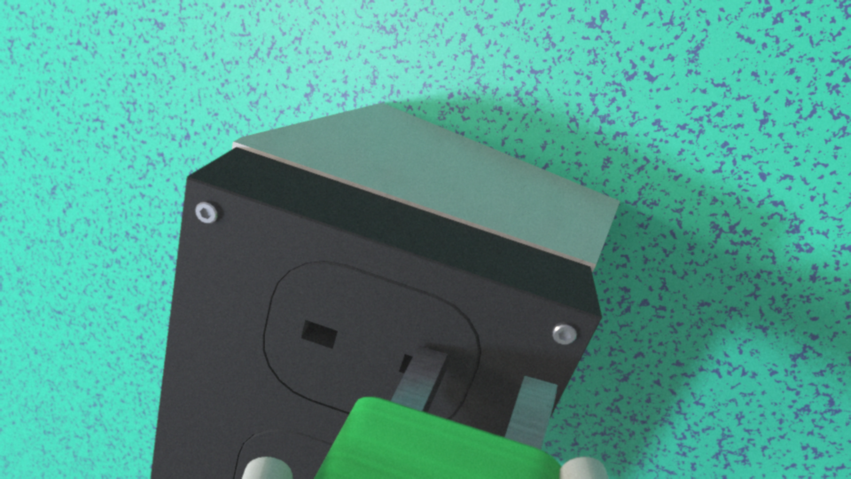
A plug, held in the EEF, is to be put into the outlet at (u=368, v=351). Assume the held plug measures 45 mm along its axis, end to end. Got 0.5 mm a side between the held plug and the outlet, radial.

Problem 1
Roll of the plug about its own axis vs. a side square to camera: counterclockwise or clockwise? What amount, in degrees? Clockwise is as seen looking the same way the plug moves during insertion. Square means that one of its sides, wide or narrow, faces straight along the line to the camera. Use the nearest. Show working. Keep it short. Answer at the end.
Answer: Across its tip, its midline runs from (420, 350) to (556, 389)
Square to the camera, that would run from (420, 341) to (554, 397)
So it's rolled about 12° counterclockwise
So: counterclockwise, 12 degrees
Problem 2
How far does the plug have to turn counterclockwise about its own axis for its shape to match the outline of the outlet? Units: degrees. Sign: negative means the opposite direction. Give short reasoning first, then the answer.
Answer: Across its tip, its midline runs from (420, 350) to (556, 389)
Matched to the outlet, that would run from (421, 339) to (552, 399)
So it's rolled about 15° counterclockwise
So: -15
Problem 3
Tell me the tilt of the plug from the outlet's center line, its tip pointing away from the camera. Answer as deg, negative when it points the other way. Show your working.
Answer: If it were straight, the plug would be seen about 36° from end-on
It's seen about 55° from end-on
Its rear end leans 55 - 36 = 19° away from the camera, so its tip points towards the camera
So: -19
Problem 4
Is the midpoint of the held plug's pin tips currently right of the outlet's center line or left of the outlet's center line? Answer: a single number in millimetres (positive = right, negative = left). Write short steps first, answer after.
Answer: Tip at (485, 369), outlet at (368, 351)
Gap along the axis ≈ 3.6 mm
Pushed straight in, it lands at (486, 358)
Its miss has a component of 116.5 px right
Scale that way ≈ 4.83 px/mm
Offset = 116.5 / 4.83 = 24.1 mm
So: 24.1
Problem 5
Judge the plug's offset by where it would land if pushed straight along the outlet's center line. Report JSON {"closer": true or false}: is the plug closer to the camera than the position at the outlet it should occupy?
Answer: {"closer": true}
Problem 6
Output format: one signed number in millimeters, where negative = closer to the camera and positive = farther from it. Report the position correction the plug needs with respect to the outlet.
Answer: 6.0
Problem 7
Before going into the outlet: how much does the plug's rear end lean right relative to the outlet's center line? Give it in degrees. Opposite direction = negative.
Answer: -10
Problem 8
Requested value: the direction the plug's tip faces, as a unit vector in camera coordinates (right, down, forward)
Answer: [0.37, -0.62, 0.69]
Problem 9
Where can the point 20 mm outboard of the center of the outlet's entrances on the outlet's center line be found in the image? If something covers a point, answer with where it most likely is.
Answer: (342, 415)
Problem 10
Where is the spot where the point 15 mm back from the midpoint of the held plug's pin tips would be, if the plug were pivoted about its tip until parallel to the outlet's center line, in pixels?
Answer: (480, 420)
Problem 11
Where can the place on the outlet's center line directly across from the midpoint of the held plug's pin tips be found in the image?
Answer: (364, 361)
